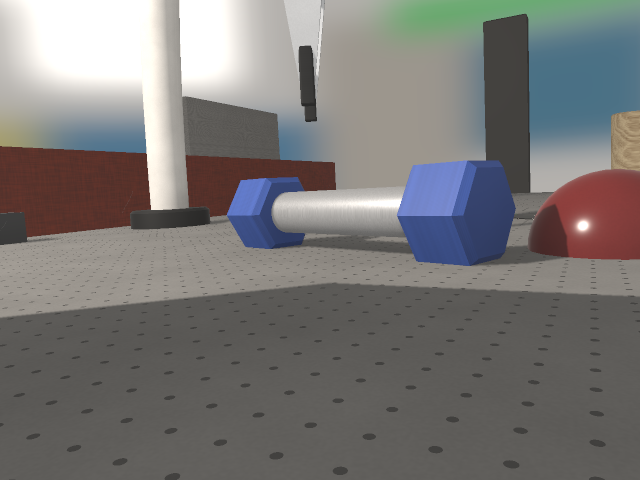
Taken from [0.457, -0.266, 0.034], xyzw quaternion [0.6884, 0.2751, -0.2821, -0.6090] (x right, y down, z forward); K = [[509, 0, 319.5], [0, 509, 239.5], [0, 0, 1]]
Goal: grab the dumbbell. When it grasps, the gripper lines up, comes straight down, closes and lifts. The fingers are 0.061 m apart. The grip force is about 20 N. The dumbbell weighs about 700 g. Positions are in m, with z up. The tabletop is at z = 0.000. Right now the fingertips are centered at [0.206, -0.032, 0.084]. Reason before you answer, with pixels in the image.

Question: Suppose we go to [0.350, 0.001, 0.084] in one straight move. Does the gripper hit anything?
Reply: Path of the gripper's tip: [309, 113] to [554, 76]
Height above the table: 0.084 m to 0.084 m
Nothing is in the way.
Answer: No
